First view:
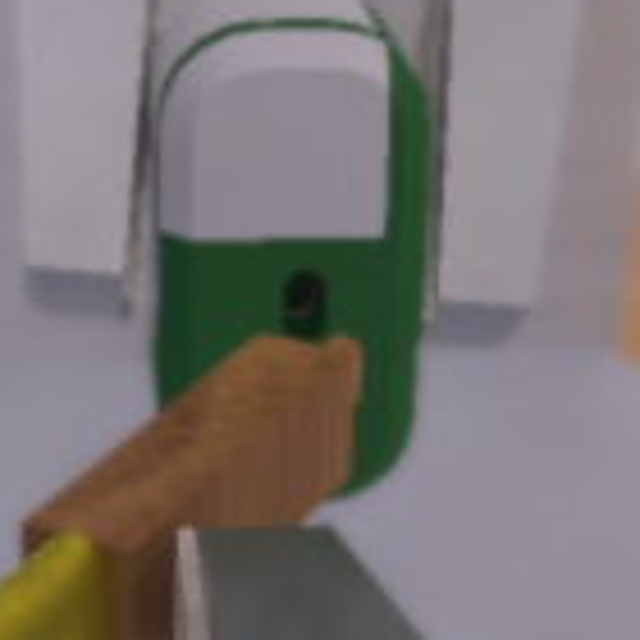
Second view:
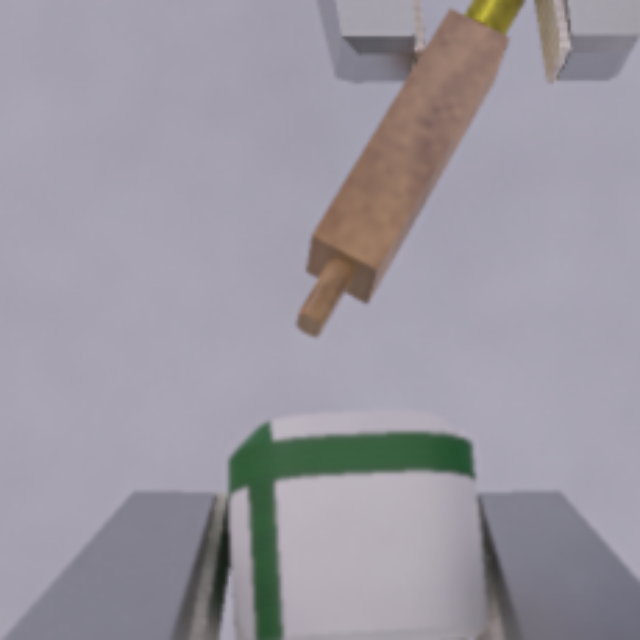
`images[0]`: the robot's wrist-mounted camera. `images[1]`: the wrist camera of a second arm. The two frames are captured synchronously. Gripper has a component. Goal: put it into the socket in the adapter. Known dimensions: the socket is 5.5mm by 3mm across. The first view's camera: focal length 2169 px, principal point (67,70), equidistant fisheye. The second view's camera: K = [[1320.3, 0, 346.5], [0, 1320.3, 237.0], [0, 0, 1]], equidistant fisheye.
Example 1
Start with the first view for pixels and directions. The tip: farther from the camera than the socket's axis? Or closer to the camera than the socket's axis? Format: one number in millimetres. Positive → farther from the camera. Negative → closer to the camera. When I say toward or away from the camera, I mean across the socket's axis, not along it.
0
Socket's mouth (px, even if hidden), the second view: (328,463)
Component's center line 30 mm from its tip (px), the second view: (459,69)
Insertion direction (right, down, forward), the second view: [0.07, 0.92, -0.38]
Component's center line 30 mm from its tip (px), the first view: (104,581)
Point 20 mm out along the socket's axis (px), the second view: (314,243)
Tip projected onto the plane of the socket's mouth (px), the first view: (320,299)
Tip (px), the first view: (344,369)
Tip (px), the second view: (308,325)
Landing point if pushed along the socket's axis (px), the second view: (316,462)
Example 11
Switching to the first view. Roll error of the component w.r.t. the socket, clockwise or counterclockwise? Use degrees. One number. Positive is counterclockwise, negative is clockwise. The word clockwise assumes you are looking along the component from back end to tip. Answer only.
0
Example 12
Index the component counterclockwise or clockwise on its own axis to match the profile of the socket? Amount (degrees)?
0 deg
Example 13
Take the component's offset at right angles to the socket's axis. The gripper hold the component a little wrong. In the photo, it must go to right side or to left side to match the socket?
Left side
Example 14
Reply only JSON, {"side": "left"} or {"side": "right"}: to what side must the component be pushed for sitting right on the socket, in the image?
{"side": "left"}
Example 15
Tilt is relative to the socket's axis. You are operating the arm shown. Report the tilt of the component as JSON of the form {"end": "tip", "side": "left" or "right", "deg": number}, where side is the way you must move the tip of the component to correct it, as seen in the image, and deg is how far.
{"end": "tip", "side": "left", "deg": 31}
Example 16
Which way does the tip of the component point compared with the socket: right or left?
Right
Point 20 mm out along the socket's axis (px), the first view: (344,431)
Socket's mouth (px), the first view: (305,307)
